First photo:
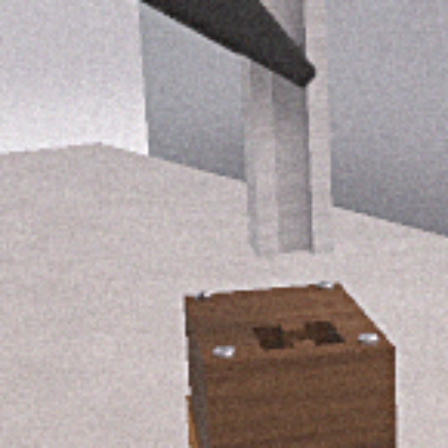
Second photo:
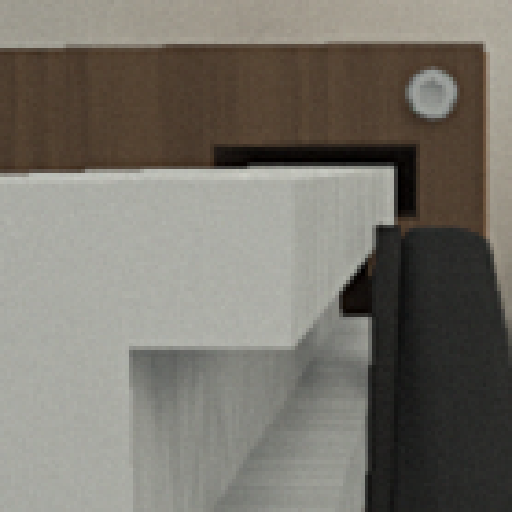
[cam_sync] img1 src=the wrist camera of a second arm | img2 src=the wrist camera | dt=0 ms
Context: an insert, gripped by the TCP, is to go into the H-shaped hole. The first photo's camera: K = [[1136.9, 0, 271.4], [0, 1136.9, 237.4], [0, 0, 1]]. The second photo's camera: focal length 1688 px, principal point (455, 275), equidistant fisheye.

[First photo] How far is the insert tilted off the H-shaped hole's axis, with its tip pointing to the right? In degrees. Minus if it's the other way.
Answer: 0
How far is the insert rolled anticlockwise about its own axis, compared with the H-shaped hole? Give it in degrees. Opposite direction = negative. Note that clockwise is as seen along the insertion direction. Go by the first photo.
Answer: 0
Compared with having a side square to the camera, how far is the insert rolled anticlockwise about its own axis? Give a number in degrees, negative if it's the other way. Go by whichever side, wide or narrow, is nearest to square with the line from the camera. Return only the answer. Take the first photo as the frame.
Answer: +9
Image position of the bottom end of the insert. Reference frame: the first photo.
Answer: (290, 248)
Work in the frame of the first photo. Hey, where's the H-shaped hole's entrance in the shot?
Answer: (297, 333)
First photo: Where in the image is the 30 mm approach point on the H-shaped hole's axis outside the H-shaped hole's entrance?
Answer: (292, 223)
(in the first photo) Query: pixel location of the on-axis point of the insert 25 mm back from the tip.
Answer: (286, 153)
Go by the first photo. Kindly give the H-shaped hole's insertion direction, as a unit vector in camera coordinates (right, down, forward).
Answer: [0.05, 0.98, 0.21]
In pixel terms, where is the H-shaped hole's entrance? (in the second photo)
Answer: (314, 247)
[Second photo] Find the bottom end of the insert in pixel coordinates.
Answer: (292, 270)
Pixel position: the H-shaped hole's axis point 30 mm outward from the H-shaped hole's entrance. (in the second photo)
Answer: (286, 264)
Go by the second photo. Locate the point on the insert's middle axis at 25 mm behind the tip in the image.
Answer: (264, 290)
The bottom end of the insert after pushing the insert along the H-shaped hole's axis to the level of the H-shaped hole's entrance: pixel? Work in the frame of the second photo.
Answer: (313, 256)
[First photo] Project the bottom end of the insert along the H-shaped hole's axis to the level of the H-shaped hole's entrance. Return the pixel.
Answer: (293, 334)
